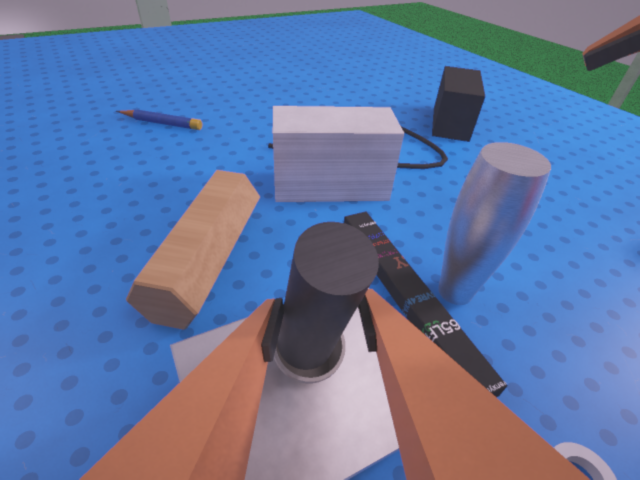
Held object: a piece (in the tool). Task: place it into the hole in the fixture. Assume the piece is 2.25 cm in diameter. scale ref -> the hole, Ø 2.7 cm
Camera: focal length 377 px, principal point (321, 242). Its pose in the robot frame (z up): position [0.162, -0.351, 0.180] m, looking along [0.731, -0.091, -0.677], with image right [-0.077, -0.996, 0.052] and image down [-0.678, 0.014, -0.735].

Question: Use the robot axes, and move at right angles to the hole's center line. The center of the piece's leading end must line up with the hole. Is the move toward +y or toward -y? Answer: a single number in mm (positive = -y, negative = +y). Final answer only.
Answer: 1.9
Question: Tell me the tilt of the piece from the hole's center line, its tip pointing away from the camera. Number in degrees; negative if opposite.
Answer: 0
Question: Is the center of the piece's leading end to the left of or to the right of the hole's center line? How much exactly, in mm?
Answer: 1.9 mm left
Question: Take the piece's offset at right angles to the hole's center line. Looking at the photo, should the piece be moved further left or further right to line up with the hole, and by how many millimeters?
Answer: Further right, 1.9 mm
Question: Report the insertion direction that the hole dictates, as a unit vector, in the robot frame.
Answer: [0.23, 0.09, -0.97]
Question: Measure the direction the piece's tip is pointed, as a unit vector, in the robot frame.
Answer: [0.23, 0.09, -0.97]
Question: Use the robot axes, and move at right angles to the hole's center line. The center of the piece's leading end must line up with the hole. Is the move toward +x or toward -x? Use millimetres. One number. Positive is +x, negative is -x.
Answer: -0.2
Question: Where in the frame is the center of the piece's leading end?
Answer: (305, 341)
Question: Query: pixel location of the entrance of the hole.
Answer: (309, 343)
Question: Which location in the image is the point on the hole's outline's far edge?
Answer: (320, 314)
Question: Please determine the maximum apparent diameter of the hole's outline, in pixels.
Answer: 67
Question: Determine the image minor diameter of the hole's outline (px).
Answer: 64
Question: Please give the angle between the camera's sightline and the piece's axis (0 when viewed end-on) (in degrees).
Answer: 21
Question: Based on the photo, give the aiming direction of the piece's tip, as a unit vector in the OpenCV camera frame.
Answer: [-0.16, 0.56, 0.81]
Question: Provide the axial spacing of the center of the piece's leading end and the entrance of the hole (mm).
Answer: 1.7
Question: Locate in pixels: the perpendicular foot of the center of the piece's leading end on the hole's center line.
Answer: (310, 342)
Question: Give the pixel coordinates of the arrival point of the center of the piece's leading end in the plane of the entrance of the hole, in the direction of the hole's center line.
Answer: (304, 342)
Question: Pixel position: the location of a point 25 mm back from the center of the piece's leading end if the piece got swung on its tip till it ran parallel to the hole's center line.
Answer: (314, 316)
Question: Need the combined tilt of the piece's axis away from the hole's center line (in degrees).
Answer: 0
